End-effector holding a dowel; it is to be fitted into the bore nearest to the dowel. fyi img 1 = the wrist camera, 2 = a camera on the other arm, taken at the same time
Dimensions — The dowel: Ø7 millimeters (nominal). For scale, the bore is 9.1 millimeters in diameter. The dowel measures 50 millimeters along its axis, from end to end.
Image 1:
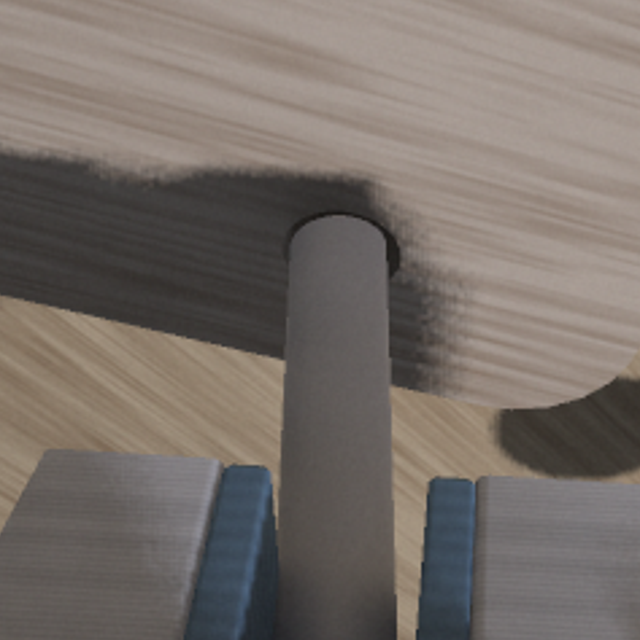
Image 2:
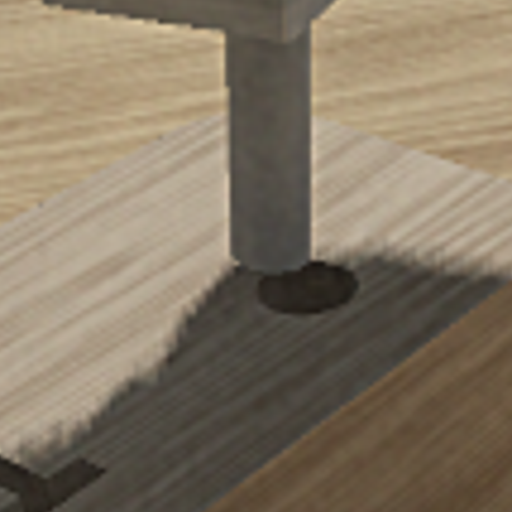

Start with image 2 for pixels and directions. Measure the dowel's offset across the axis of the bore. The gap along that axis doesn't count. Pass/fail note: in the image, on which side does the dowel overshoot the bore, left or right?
Left
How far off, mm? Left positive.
2.9 mm
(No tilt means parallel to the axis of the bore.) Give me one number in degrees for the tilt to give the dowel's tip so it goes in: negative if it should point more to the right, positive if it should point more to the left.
-5.9°
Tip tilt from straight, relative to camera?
4.4° toward the camera.
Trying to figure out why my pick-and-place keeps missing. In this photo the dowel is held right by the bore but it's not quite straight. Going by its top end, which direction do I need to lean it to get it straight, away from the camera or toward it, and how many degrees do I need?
Toward the camera, 4.4°
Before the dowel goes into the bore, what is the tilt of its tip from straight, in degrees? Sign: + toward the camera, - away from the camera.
+4.4°
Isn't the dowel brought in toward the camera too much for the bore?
No
